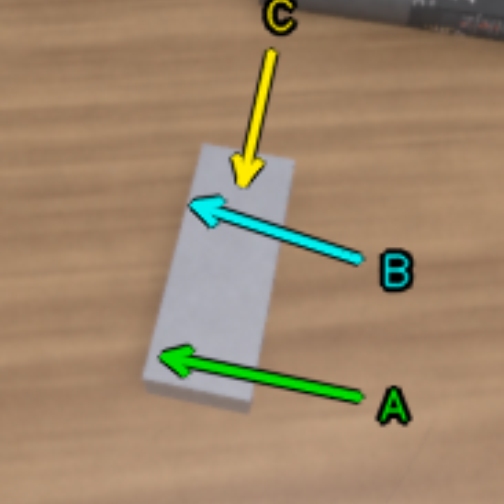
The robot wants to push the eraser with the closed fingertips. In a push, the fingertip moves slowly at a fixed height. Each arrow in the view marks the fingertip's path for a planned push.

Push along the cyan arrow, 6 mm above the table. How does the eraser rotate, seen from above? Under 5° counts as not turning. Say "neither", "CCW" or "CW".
CCW
